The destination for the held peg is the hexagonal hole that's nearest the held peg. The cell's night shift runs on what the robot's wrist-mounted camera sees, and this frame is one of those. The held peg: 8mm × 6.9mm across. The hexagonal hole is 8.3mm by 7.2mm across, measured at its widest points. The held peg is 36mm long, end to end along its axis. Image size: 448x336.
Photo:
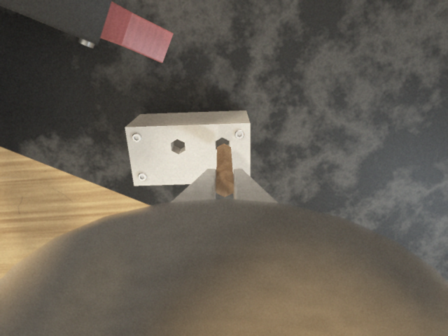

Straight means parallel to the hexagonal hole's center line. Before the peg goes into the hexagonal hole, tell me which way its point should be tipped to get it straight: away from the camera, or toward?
Away
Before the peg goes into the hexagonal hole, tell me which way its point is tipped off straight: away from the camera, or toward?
Toward
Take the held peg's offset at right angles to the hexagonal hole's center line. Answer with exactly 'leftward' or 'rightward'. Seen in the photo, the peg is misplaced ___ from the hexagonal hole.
rightward
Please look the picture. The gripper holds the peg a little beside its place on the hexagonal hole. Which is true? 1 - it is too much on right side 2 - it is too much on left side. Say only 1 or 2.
1
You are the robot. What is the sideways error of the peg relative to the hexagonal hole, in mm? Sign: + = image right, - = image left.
+1 mm
